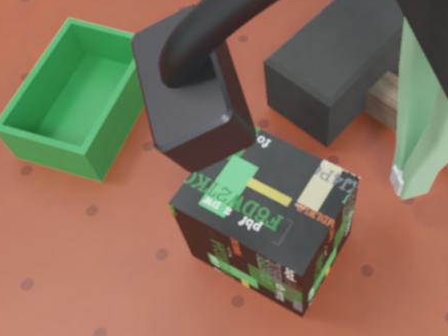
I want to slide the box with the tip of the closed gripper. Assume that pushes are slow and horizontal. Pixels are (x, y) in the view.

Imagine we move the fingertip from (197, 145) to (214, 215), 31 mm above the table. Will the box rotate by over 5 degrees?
Yes.
